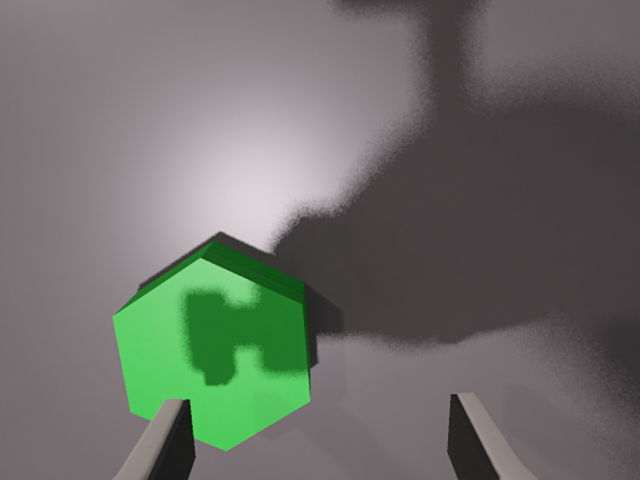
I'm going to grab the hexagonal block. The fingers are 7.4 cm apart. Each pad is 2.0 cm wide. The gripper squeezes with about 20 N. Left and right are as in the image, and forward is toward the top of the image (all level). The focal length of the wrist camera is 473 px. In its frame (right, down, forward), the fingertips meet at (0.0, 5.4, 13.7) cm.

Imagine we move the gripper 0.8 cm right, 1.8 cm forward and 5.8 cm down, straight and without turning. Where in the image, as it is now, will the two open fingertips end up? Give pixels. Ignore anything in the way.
(247, 295) and (432, 291)

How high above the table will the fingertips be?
-0.4 cm

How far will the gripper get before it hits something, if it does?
About 3.4 cm
